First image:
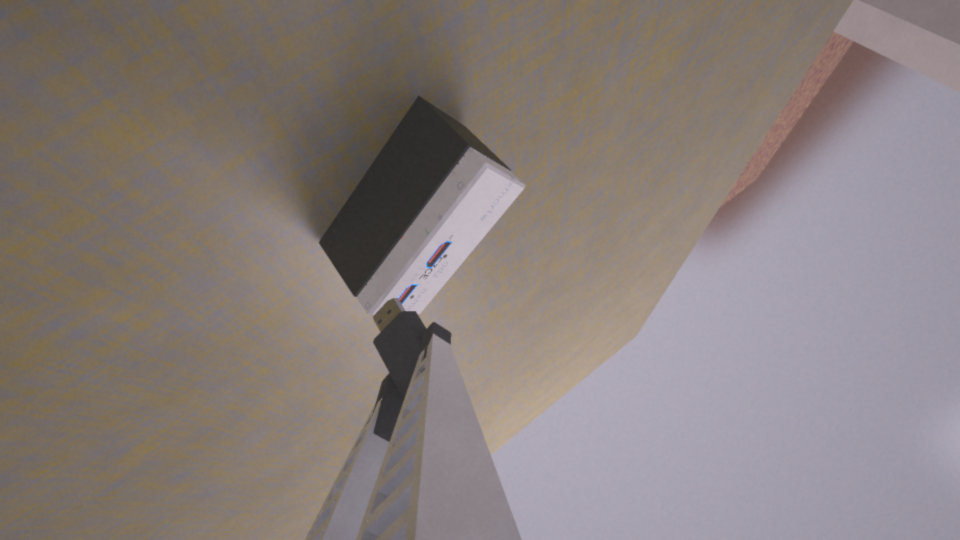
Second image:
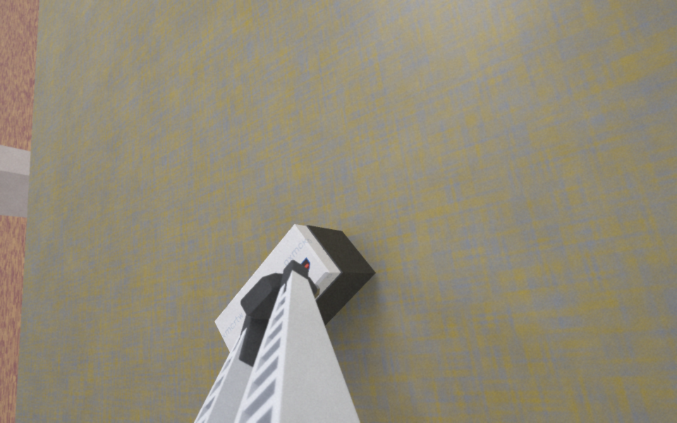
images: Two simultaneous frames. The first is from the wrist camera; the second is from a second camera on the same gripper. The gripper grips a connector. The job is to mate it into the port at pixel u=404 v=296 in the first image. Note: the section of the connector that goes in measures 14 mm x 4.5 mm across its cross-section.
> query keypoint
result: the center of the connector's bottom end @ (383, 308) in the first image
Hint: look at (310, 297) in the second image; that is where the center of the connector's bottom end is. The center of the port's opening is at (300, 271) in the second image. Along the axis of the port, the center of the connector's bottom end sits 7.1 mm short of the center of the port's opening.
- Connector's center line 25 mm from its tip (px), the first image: (412, 358)
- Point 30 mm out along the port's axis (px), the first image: (440, 347)
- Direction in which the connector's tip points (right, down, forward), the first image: [-0.54, -0.75, 0.39]
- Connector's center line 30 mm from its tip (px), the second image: (271, 296)
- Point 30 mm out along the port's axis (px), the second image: (259, 271)
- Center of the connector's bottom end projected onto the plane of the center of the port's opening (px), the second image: (319, 296)
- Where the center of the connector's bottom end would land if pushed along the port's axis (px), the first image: (375, 296)
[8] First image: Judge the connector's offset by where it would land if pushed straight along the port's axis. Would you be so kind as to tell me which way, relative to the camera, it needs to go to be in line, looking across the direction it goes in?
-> Away from the camera
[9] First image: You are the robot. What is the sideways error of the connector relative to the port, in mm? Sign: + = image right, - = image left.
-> -9.9 mm
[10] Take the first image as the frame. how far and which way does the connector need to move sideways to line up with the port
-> 9.9 mm right
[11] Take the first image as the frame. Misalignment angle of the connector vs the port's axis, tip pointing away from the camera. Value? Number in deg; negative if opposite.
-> -3
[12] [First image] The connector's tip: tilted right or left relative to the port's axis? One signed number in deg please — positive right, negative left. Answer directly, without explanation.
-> 4
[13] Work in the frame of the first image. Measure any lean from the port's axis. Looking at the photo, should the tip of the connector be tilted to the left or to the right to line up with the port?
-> To the left.
